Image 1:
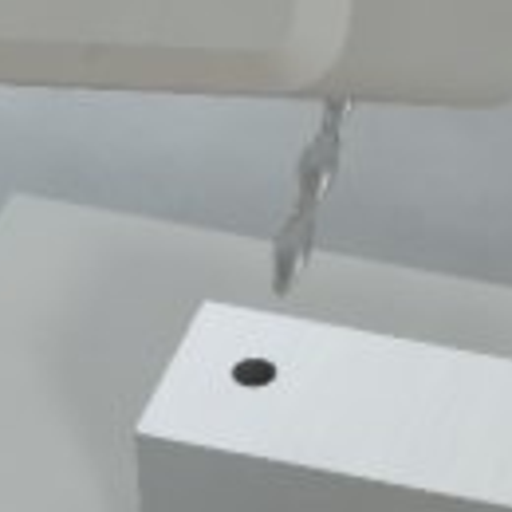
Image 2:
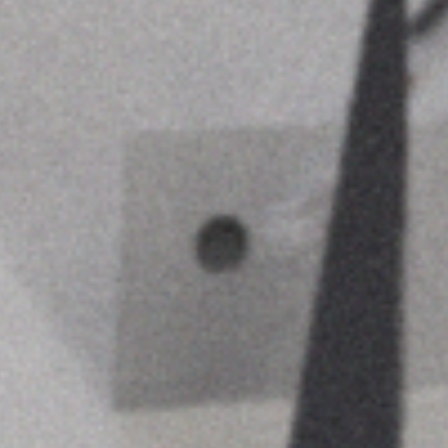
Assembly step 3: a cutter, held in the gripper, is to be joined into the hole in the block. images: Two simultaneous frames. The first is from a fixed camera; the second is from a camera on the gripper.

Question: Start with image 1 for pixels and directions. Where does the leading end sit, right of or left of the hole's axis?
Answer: Right
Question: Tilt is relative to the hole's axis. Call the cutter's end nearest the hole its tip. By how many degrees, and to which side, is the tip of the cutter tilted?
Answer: 17° to the left
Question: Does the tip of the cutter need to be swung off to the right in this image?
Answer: Yes.
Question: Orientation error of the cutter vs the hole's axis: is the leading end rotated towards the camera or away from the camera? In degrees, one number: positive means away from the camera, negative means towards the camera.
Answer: -10
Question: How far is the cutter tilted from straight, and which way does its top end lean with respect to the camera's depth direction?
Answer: 10 degrees, top end away from the camera
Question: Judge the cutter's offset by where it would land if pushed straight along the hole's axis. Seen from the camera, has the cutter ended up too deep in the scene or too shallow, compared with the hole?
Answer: Too shallow
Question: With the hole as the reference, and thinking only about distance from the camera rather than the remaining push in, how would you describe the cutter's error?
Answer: Closer to the camera than the target
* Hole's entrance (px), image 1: (254, 372)
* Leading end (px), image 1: (280, 287)
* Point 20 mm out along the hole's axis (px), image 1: (247, 252)
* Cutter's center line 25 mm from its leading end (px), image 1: (332, 117)
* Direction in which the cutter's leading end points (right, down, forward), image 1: [-0.31, 0.82, 0.48]
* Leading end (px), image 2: (275, 235)
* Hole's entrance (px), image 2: (221, 243)
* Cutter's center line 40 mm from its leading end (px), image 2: (417, 50)
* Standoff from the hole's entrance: 16.1 mm
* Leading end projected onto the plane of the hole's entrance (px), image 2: (263, 250)
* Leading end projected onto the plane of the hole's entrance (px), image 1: (285, 383)
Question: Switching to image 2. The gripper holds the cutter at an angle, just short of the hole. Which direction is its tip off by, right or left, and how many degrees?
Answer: Left, 12 degrees
